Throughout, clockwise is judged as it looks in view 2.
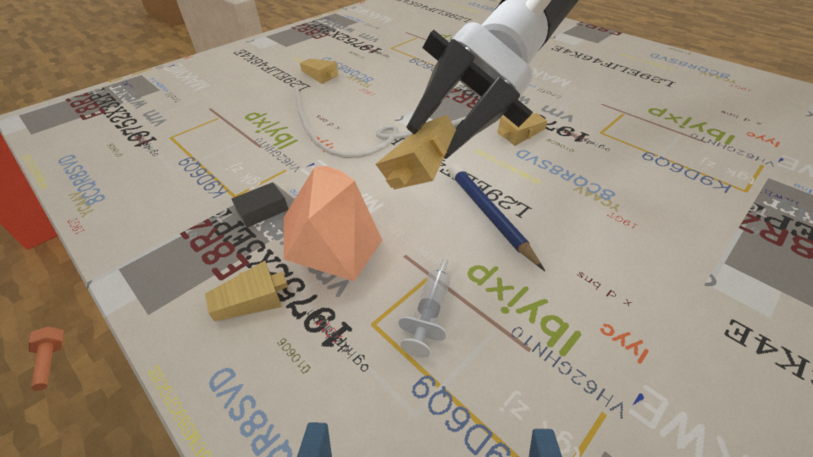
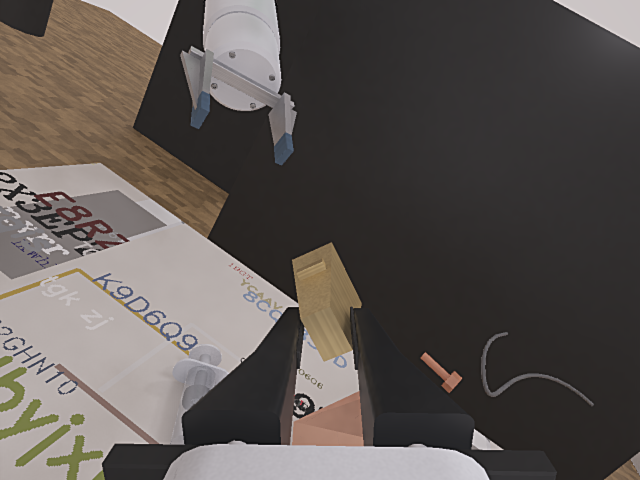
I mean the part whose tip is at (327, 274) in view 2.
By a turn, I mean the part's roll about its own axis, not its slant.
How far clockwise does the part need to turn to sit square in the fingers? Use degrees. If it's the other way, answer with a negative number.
26
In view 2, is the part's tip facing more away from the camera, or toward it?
away
